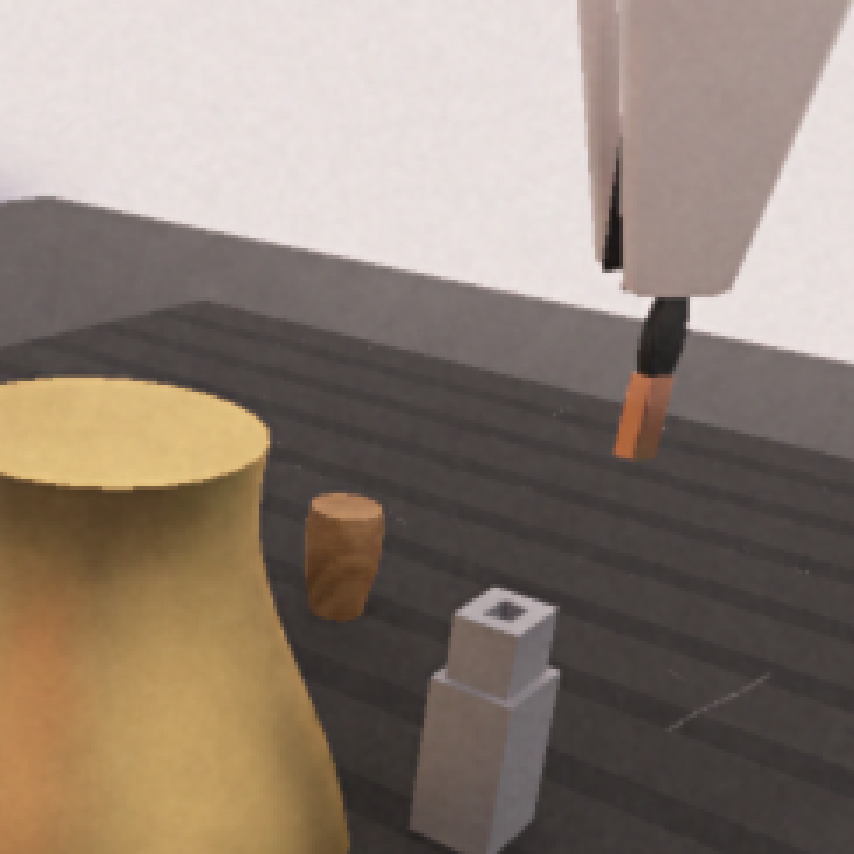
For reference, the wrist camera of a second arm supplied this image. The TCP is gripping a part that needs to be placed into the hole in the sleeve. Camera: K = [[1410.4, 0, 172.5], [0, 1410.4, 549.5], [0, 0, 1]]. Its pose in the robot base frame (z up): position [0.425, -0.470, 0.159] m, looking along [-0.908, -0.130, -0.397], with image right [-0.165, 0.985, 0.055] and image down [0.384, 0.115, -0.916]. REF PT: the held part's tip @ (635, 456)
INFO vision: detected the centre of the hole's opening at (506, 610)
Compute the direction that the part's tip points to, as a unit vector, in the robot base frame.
[0.09, -0.05, -0.99]
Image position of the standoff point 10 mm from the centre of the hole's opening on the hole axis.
(514, 561)
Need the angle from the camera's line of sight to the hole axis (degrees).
66°
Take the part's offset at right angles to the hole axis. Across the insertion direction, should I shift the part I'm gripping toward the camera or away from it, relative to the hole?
I should shift it toward the camera.
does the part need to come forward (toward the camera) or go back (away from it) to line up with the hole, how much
forward, 17.6 mm
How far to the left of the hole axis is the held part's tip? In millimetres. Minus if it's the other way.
-17.9
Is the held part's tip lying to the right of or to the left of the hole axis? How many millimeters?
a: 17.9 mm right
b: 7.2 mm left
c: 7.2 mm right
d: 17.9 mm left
a
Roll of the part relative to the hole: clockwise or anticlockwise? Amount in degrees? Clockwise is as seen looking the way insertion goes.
Hard to tell from this view: somewhere between 45° clockwise and 8° clockwise. A closer look or another angle would help.
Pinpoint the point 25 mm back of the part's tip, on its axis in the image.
(666, 323)
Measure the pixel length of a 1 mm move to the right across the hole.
5.5
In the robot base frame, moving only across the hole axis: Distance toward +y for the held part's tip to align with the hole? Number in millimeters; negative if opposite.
-20.4
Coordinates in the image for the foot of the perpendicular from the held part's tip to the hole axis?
(529, 470)
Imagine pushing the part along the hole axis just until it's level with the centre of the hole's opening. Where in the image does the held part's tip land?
(609, 591)
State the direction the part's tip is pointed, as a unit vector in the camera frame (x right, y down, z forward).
[-0.12, 0.94, 0.32]
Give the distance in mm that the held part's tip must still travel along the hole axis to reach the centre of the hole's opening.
27.9 mm
